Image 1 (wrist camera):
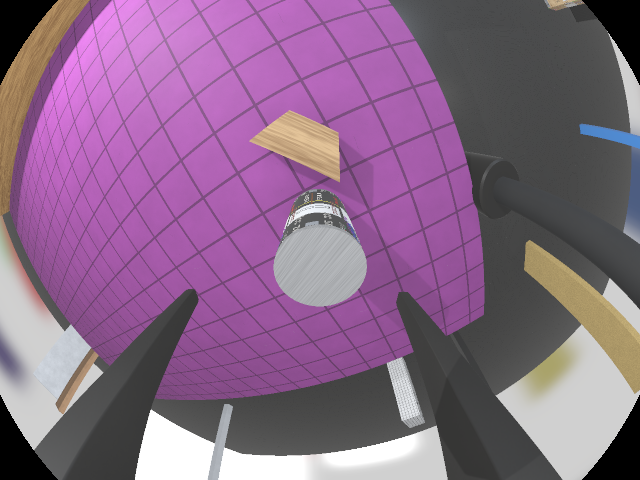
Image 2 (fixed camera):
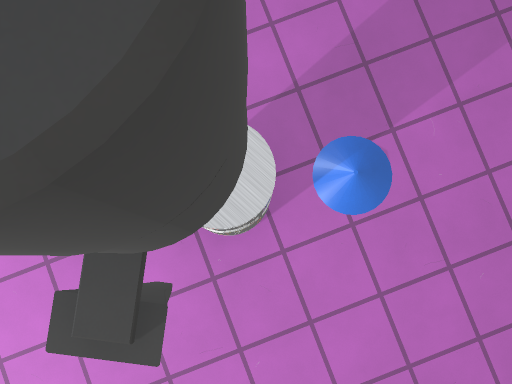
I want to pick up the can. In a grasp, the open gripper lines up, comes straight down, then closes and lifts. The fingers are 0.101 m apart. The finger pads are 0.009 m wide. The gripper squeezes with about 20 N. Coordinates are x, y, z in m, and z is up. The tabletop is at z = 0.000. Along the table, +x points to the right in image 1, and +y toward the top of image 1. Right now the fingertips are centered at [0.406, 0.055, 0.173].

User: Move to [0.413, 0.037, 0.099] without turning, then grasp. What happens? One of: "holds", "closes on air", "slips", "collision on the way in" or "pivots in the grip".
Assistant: holds

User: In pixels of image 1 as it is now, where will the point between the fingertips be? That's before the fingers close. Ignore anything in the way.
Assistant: [311, 257]

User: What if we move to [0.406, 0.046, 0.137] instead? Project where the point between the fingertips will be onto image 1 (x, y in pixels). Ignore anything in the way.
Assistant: [298, 274]
